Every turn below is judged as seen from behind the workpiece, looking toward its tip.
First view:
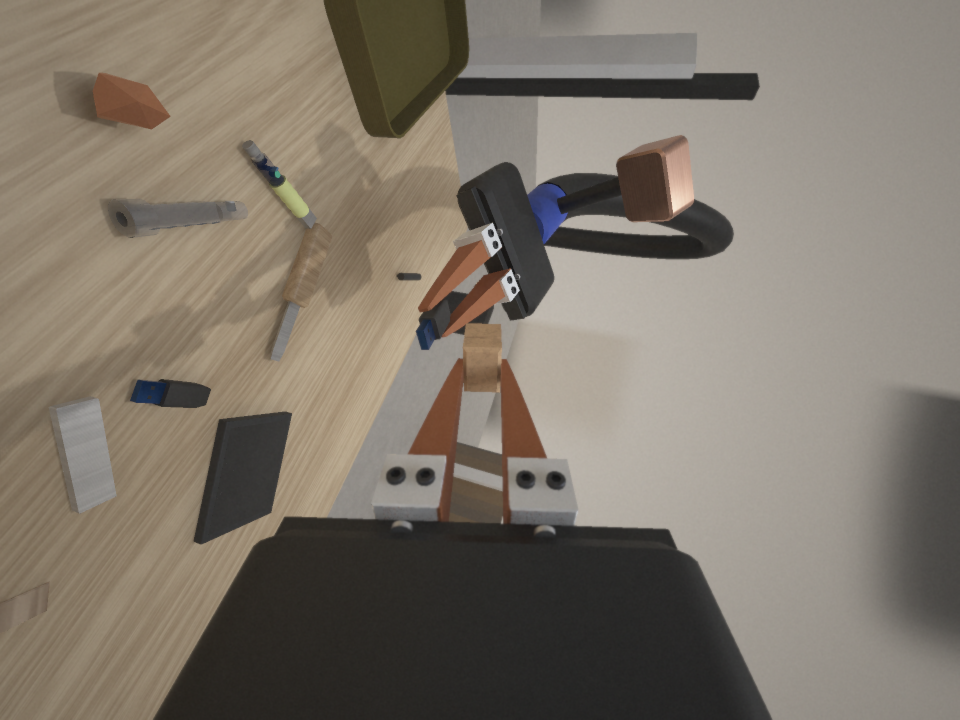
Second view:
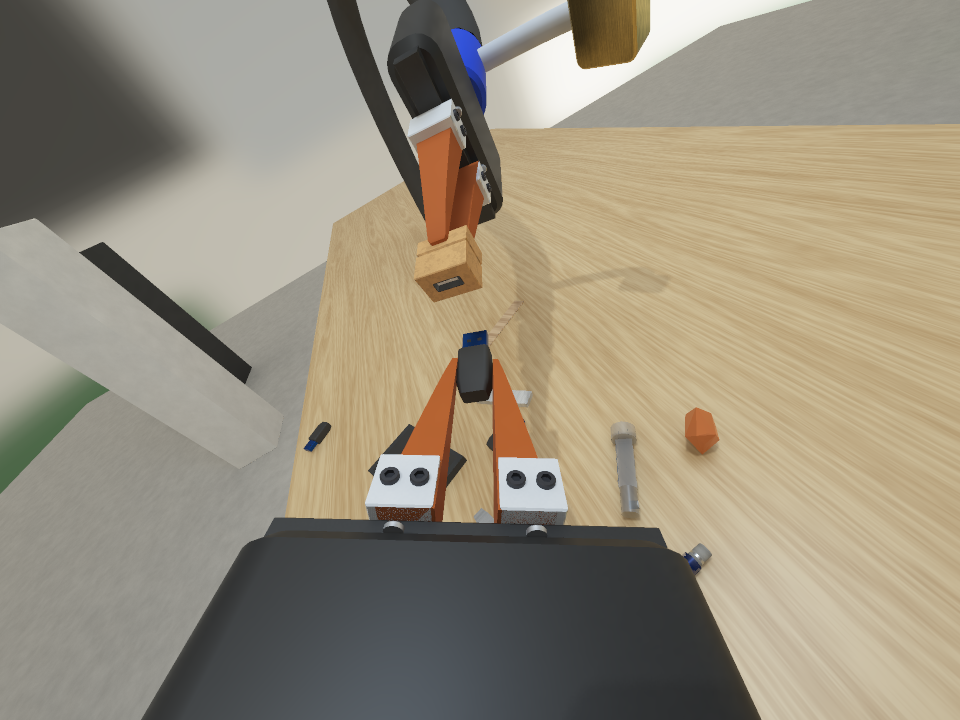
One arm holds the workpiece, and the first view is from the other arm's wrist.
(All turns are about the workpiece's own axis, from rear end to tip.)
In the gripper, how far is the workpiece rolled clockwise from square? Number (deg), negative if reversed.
-15
